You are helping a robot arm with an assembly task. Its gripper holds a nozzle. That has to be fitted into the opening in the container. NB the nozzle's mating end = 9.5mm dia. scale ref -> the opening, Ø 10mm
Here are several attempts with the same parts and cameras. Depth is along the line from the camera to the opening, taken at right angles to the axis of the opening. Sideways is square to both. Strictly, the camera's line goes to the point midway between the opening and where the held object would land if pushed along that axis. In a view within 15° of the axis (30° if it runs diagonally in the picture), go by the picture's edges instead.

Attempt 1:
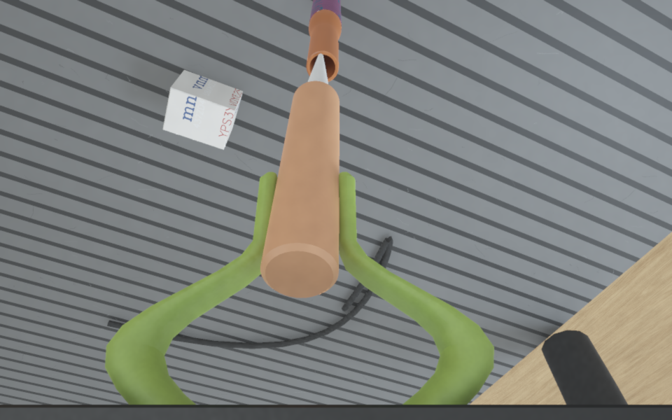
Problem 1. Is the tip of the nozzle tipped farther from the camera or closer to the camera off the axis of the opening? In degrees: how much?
2° closer

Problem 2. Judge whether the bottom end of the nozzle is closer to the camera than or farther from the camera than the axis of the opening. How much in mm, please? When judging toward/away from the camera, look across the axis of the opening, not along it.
4.7 mm closer

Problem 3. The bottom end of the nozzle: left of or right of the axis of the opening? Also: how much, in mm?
1.0 mm left

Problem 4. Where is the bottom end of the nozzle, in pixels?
(320, 56)

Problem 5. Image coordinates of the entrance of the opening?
(322, 67)

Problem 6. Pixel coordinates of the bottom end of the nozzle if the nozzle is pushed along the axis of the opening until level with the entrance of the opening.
(320, 55)

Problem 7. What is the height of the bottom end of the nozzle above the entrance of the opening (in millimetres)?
1.3

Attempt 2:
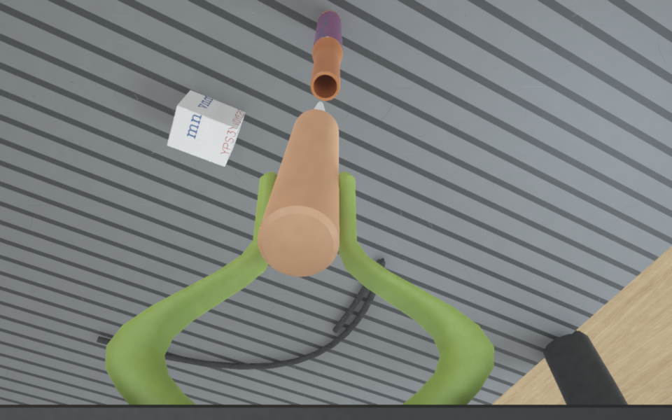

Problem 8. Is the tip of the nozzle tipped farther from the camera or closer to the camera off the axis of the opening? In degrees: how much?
7° farther

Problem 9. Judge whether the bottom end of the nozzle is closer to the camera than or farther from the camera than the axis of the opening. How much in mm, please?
3.3 mm farther

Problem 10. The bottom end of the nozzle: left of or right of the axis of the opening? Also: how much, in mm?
1.4 mm left

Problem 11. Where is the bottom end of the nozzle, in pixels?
(320, 103)

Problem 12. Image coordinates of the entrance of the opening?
(325, 86)

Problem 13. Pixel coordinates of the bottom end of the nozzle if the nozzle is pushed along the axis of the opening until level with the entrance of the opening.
(321, 94)

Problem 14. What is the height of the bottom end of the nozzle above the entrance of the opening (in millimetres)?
12.1

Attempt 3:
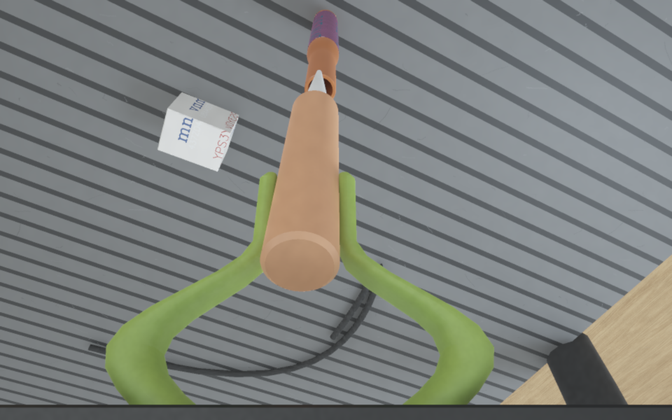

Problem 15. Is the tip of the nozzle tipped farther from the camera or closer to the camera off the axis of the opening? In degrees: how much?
2° closer

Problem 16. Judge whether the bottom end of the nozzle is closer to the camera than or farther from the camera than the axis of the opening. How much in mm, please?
7.0 mm closer

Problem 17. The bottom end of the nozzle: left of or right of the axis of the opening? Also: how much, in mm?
1.0 mm left

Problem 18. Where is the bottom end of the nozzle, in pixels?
(319, 72)

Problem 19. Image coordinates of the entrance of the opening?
(320, 90)

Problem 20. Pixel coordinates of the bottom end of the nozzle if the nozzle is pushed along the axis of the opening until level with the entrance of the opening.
(319, 72)

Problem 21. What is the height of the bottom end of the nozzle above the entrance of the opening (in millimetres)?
0.2

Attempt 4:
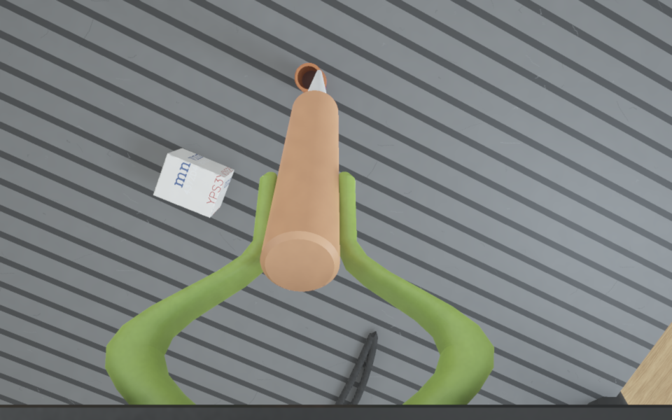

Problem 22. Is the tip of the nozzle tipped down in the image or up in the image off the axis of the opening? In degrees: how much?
20° up

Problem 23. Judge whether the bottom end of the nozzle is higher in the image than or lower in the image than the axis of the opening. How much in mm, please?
1.1 mm higher

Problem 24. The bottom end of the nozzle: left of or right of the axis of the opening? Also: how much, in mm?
5.0 mm right

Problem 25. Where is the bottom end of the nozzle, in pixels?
(319, 72)

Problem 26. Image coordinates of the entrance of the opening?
(308, 77)

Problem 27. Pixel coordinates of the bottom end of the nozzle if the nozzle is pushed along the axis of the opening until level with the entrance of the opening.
(320, 75)

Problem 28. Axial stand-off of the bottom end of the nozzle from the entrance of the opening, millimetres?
Can't tell exactly when looking along the axis: probably 19 to 41 mm. A look from the side would settle it.

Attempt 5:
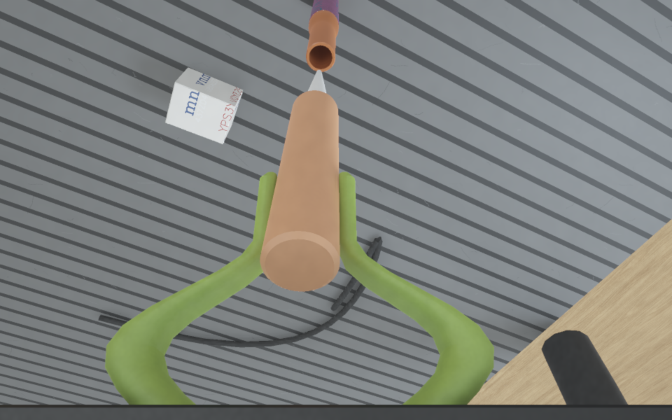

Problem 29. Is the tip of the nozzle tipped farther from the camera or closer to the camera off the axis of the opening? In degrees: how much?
0°

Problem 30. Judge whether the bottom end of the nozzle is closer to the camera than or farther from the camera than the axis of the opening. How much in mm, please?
0.0 mm

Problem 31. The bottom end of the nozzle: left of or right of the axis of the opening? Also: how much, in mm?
0.0 mm

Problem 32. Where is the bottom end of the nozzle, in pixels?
(319, 72)

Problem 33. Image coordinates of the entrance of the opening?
(320, 57)

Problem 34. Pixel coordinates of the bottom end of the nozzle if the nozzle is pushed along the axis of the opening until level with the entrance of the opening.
(320, 57)

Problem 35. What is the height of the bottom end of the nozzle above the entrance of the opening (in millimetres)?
20.5

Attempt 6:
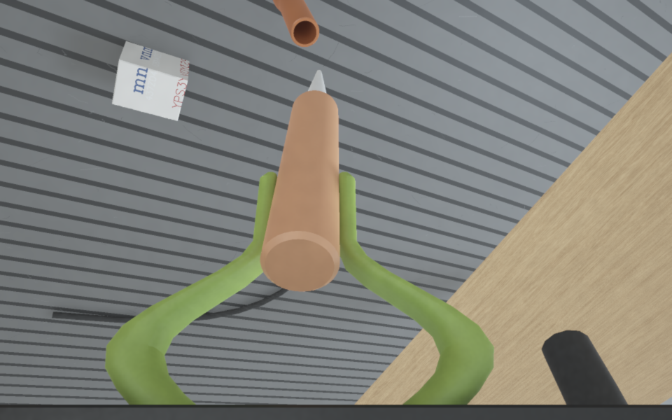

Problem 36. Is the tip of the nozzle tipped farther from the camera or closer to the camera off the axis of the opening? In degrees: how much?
11° farther

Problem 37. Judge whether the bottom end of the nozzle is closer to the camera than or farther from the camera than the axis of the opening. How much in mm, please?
5.0 mm farther

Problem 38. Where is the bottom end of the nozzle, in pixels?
(319, 72)

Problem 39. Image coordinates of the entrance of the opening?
(305, 32)

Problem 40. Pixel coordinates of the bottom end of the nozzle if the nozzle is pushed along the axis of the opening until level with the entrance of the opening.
(306, 44)

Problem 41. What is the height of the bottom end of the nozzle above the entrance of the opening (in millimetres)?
29.5

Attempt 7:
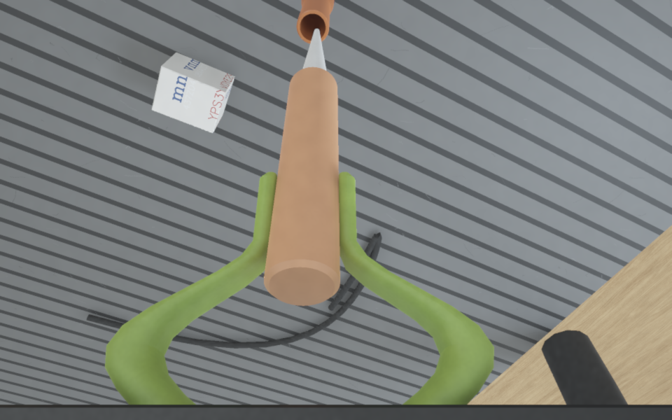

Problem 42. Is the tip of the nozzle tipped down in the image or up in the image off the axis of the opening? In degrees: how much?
11° up

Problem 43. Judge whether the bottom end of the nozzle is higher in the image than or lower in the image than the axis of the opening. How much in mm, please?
0.8 mm higher

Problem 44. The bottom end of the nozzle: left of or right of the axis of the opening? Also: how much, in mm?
1.9 mm right

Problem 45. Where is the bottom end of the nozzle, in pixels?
(316, 31)

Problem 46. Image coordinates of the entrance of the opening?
(312, 27)

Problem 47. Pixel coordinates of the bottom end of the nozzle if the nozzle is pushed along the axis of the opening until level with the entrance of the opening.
(317, 25)

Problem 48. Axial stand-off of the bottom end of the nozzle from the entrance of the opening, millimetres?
Can't tell exactly when looking along the axis: probably 4 to 24 mm. A look from the side would settle it.
